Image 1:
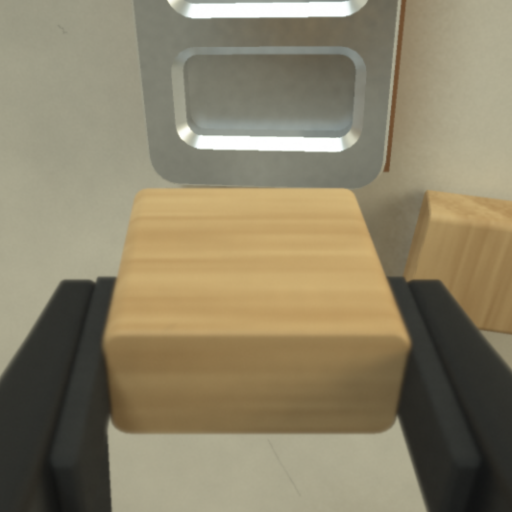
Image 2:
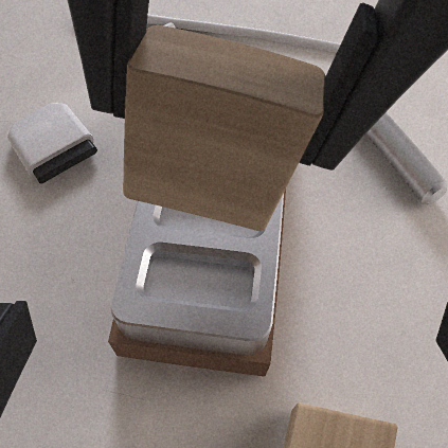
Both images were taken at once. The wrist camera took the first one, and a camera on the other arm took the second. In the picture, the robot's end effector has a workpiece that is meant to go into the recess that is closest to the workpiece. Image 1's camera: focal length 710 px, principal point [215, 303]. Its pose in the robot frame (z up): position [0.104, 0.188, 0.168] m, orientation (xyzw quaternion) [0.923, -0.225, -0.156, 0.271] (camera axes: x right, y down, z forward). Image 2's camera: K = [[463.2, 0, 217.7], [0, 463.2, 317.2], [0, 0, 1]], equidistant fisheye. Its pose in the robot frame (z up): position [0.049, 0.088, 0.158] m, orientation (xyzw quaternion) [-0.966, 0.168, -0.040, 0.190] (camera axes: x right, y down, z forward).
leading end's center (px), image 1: [244, 232]
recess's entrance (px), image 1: [266, 100]
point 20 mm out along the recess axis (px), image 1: [254, 138]
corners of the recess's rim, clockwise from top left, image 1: [179, 57], [356, 57], [351, 142], [186, 139]
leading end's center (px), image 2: [199, 189]
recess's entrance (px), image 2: [199, 275]
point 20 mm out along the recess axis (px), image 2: [197, 241]
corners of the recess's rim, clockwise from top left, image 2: [151, 246], [256, 259], [250, 307], [140, 292]
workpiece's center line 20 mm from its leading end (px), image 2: [216, 125]
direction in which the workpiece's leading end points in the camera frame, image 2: [-0.18, 0.37, 0.91]
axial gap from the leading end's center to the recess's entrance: 47.9 mm
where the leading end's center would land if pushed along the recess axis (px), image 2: [203, 285]
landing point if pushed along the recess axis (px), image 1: [275, 116]
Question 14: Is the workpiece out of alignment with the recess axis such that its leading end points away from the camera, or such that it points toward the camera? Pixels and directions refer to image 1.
away
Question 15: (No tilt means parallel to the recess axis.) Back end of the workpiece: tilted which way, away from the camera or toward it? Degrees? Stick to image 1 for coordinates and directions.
Toward the camera, 3.5°
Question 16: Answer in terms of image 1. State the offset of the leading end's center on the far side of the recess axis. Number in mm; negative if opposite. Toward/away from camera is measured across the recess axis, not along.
2.7
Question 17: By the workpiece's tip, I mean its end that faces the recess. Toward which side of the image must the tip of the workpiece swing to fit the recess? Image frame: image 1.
Right
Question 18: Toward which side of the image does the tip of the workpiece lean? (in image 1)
Left
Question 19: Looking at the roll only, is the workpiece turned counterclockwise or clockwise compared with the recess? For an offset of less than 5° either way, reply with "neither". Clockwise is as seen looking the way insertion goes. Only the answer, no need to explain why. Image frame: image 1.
neither
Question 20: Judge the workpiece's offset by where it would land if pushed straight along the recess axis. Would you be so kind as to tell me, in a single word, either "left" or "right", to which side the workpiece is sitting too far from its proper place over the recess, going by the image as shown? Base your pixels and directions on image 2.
right
